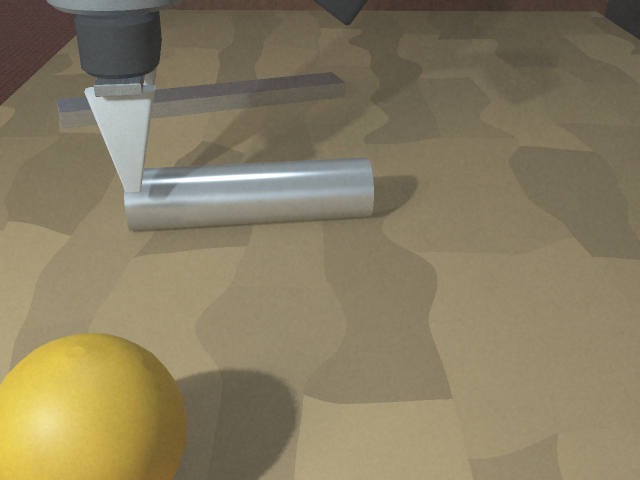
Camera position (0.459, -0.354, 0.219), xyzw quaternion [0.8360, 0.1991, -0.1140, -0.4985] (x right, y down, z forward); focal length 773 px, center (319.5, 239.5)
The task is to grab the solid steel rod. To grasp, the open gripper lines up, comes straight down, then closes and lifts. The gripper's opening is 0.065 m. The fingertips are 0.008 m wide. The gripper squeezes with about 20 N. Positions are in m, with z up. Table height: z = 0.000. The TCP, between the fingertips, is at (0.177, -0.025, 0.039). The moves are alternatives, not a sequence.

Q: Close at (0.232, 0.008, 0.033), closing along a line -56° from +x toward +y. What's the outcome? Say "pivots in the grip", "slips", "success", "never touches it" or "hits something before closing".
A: slips

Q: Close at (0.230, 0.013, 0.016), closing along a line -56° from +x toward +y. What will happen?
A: It's held firmly, and lifts cleanly.

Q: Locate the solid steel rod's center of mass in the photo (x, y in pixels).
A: (250, 193)
